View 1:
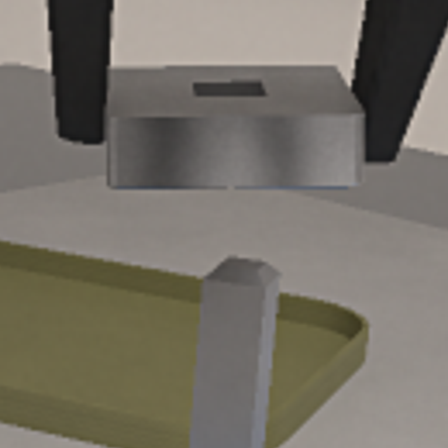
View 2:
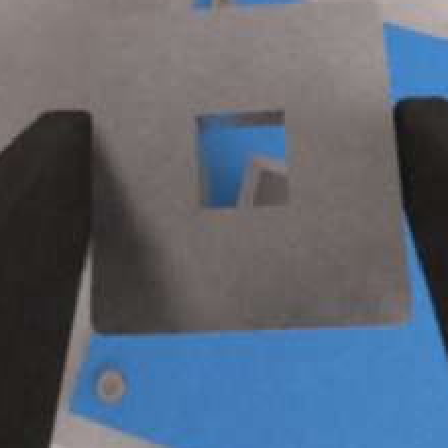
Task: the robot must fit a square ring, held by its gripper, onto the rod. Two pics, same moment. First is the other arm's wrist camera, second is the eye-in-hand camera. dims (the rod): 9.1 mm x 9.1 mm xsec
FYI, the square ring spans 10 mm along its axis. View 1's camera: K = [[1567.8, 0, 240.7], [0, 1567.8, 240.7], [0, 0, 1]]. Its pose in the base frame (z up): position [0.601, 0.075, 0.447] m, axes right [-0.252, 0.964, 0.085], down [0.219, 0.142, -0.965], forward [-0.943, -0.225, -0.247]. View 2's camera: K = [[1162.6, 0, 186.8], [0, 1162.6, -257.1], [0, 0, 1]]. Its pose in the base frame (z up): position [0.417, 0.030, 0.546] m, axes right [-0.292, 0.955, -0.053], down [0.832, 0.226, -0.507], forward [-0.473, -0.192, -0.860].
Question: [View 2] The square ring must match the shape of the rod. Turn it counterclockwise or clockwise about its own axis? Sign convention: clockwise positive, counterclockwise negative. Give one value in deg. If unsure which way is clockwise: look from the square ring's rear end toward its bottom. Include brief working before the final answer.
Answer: Across its bottom, its midline runs from (108, 178) to (394, 163)
Matched to the rod, that would run from (115, 131) to (392, 213)
So it's rolled about 18° counterclockwise
So: +18

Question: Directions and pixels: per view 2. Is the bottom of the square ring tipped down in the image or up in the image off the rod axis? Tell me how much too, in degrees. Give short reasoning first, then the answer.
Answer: Bottom at (249, 171)
10 mm back along its center line: (241, 158)
If it were straight, that would be at (249, 153)
The difference has a component of 4.7 px down in the image
At about 9.57 px/mm, that's 4.7 / 9.57 = 0.5 mm
Its rear end leans asin(0.5 / 10) = 3° that way, so its bottom points up in the image
So: Up, 3 degrees

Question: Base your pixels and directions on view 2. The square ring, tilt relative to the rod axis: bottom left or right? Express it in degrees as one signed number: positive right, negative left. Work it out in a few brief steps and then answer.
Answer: Bottom at (249, 171)
10 mm back along its center line: (241, 158)
If it were straight, that would be at (249, 153)
The difference has a component of 7.7 px left
At about 9.19 px/mm, that's 7.7 / 9.19 = 0.8 mm
Its rear end leans asin(0.8 / 10) = 5° that way, so its bottom points right
So: +5
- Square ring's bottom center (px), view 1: (229, 157)
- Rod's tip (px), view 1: (243, 263)
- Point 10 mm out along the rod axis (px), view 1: (249, 195)
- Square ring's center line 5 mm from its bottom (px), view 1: (229, 122)
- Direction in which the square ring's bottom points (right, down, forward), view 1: [0.00, 0.95, 0.30]
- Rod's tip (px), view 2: (276, 195)
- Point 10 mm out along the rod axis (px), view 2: (277, 180)
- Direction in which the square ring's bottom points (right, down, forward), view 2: [0.14, 0.46, 0.88]
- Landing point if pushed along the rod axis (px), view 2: (250, 193)
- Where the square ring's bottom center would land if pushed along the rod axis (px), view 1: (220, 261)
